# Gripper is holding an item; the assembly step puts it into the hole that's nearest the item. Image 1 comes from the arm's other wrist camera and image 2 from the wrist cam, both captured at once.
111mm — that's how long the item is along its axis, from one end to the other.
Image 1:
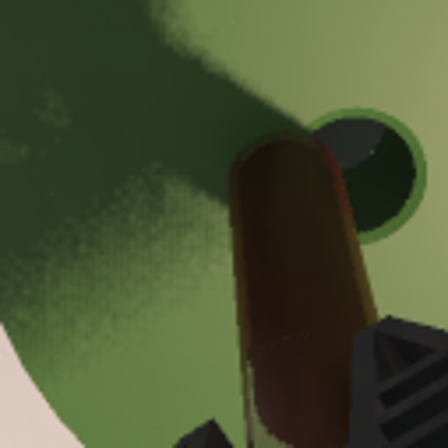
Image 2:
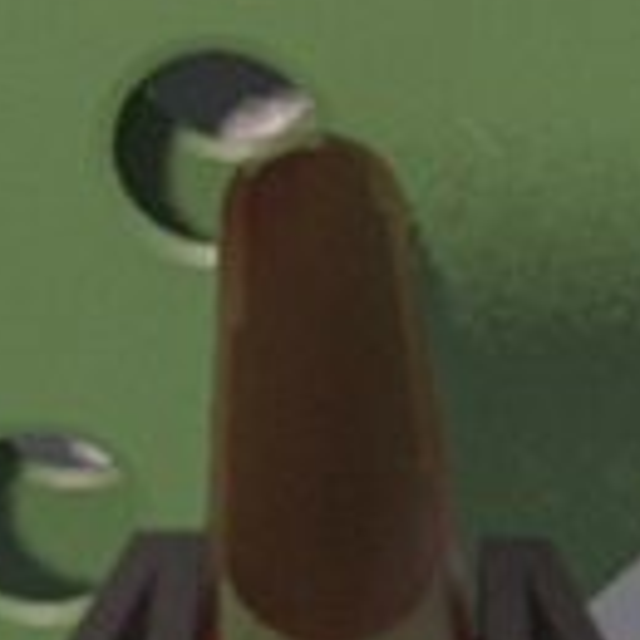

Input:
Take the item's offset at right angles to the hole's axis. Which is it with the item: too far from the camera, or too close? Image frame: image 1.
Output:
Too close to the camera, 3 mm.

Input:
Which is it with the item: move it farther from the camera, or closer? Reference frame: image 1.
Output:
Move it farther from the camera, 3 mm.

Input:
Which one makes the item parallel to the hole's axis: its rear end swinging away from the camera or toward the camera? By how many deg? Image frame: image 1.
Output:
toward, 1°

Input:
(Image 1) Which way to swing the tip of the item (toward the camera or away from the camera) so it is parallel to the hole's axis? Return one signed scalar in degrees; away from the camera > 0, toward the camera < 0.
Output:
1

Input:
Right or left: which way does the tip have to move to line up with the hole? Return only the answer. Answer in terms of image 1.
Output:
right

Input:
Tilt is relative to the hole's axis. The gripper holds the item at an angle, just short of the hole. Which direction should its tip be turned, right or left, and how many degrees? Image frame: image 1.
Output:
Left, 2 degrees

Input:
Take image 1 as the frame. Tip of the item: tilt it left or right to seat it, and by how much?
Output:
Left by 2°
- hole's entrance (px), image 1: (353, 178)
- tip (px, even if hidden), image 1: (284, 181)
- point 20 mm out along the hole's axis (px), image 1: (373, 229)
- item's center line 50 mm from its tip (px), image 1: (311, 345)
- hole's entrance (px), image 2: (216, 153)
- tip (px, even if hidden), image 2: (313, 214)
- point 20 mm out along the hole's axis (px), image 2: (201, 239)
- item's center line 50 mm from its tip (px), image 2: (327, 470)
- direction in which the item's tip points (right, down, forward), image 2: [-0.05, -0.36, 0.93]
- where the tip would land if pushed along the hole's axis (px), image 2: (313, 212)
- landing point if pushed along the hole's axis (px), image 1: (284, 179)

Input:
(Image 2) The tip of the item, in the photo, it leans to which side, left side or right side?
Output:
left

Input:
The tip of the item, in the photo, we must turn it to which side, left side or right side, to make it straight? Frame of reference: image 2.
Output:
right
